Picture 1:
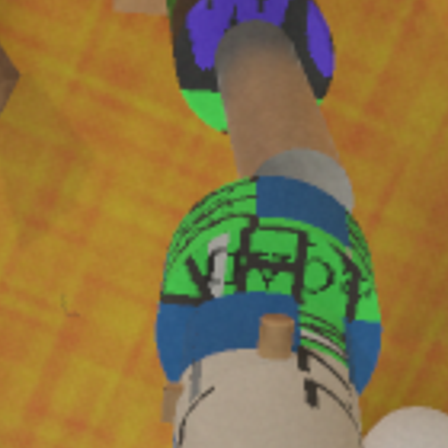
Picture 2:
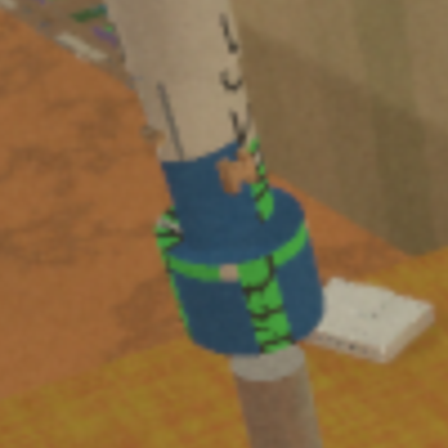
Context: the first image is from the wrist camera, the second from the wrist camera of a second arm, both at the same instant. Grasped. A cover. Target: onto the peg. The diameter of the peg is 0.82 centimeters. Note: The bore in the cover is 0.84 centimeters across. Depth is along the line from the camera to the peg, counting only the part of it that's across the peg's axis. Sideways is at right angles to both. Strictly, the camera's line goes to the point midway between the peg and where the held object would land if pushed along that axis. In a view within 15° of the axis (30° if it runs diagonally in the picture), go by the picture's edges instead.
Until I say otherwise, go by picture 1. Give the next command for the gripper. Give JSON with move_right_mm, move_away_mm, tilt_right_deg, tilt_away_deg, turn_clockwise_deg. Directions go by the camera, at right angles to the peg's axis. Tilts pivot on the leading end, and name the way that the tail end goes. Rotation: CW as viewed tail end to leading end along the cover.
{"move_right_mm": 3.6, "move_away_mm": -2.0, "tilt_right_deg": 4, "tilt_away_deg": 0, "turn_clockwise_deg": 0}
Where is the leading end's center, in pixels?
(268, 276)
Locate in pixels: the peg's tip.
(299, 202)
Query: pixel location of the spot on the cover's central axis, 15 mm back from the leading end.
(268, 351)
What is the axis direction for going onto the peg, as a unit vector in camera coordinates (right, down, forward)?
[-0.08, -0.42, 0.90]
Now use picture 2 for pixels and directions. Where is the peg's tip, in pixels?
(267, 360)
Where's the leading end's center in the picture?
(256, 314)
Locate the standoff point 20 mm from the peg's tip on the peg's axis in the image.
(233, 205)
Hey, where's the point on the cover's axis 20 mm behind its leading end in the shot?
(211, 156)
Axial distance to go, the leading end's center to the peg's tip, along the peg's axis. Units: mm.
9 mm
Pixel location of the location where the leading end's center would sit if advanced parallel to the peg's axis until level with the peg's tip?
(270, 380)
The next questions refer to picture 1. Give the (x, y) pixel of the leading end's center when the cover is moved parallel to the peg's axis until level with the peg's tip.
(260, 239)
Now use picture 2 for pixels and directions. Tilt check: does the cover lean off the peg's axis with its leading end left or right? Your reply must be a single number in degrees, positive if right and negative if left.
3
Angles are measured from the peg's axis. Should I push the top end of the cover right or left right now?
Right
